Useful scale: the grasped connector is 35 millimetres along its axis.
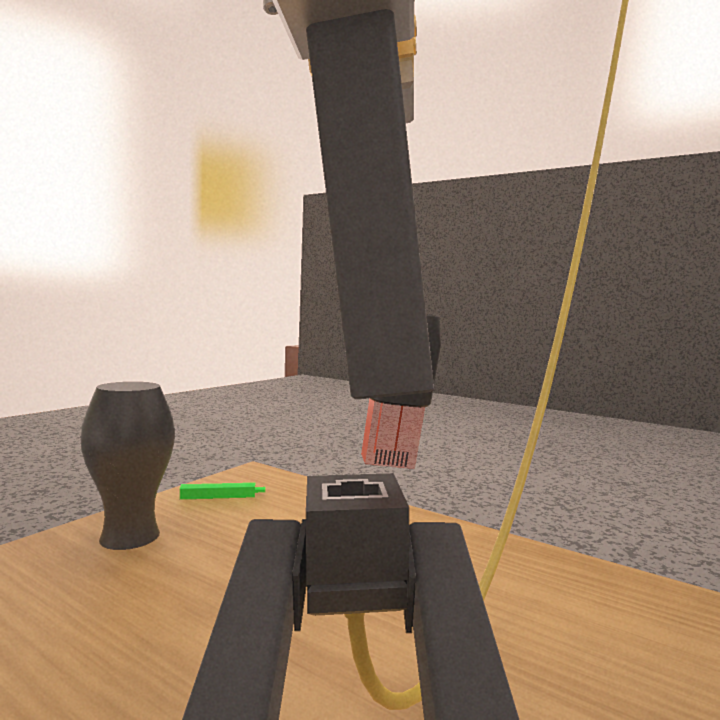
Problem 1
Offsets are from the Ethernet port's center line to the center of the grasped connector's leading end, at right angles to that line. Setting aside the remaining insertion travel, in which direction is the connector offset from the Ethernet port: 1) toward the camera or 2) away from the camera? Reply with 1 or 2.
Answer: 2
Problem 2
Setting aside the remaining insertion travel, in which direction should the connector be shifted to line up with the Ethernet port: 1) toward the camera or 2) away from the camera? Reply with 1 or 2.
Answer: 1
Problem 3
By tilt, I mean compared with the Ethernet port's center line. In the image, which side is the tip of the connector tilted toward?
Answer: Left
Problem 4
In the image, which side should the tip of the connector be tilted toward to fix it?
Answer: Right
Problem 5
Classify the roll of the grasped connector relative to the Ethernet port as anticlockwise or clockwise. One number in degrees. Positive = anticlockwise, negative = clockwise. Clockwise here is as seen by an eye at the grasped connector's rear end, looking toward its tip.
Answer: 2
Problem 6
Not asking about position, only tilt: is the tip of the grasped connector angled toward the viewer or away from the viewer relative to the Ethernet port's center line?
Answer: away
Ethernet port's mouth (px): (354, 490)
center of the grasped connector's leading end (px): (387, 462)
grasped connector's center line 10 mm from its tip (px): (393, 420)
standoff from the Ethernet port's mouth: 5 mm
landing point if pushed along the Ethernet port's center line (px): (387, 484)
